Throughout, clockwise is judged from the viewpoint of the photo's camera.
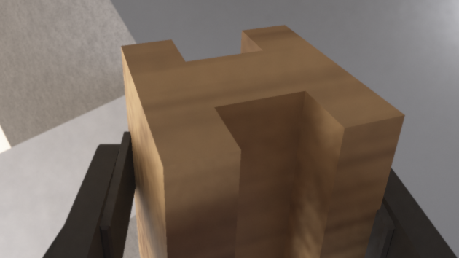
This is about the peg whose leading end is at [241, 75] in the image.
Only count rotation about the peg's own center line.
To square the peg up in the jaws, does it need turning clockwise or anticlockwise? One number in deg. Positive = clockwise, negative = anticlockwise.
18
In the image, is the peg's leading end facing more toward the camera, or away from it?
toward
